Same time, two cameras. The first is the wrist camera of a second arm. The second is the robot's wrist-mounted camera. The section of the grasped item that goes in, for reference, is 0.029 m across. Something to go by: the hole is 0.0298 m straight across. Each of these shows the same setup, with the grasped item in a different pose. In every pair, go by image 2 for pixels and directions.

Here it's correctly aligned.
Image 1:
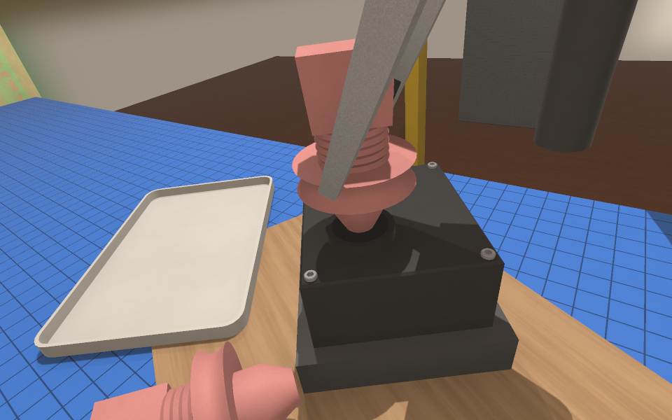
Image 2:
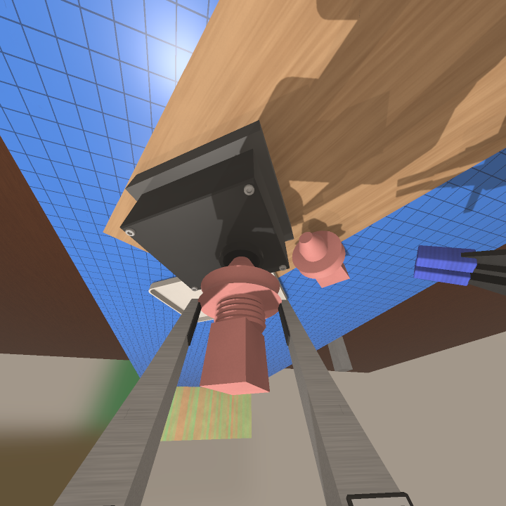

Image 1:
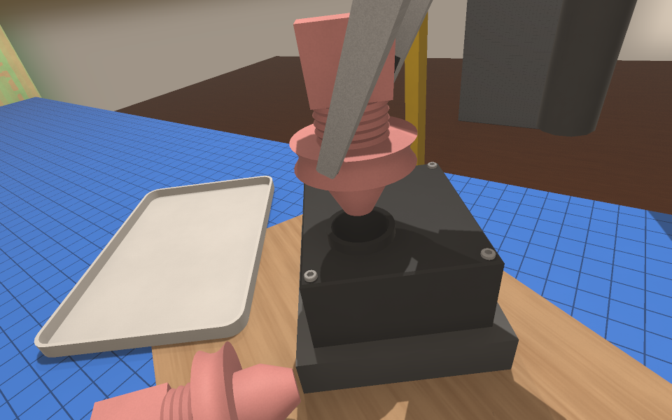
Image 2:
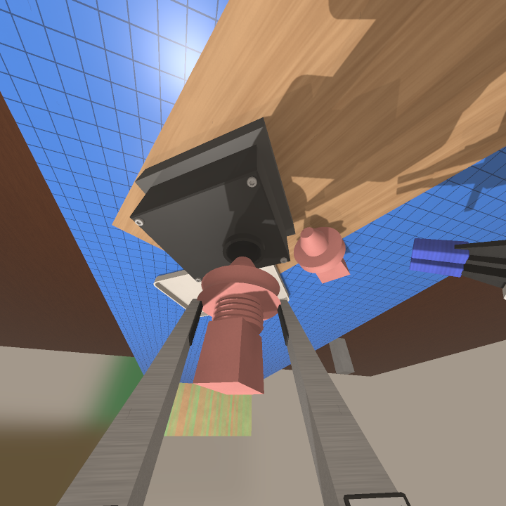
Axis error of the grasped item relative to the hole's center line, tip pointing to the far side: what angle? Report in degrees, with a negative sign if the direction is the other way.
0

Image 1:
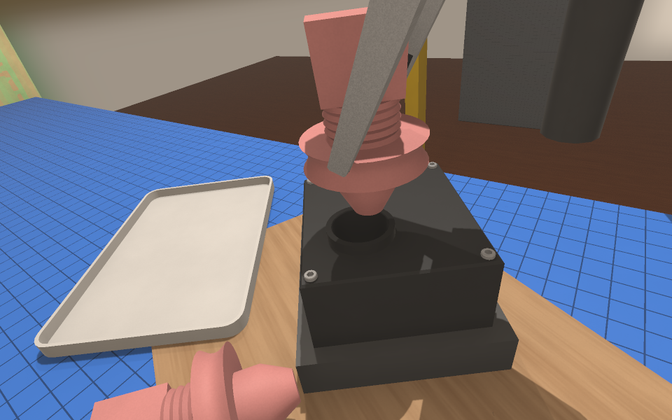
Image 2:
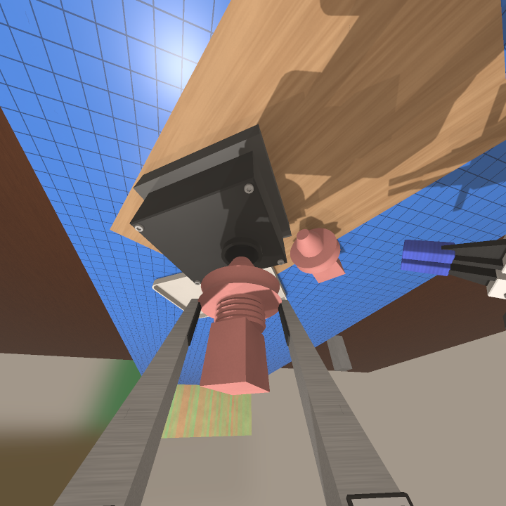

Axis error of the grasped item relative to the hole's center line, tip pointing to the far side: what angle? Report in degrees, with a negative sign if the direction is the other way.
0

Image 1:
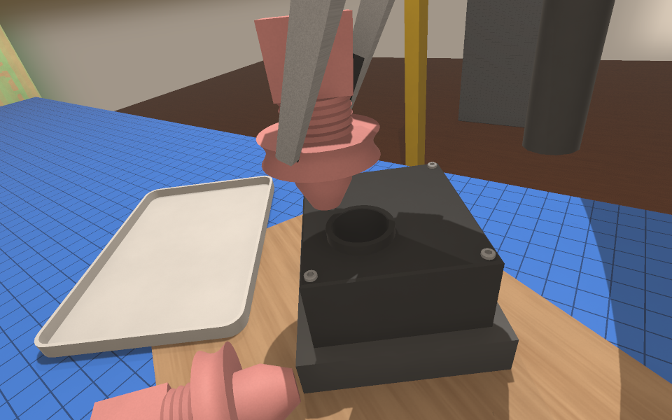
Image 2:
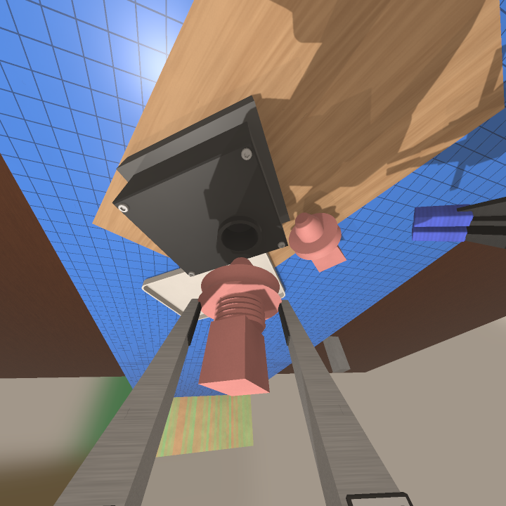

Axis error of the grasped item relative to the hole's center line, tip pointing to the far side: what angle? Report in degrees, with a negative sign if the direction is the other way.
0
